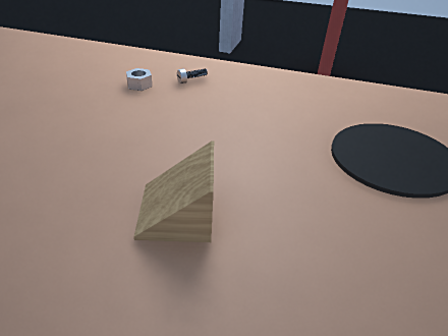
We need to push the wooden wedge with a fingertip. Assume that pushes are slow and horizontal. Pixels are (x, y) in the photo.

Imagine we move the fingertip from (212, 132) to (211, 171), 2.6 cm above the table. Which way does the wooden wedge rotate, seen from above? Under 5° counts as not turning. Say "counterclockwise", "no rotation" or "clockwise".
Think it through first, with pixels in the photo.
In the photo, it goes mostly down.
The center of mass is at (186, 197). Projected to the push's height, it's at (185, 185).
The push's line passes right of the center of mass.
Pushing down, right of the center of mass, turns it clockwise.
Answer: clockwise
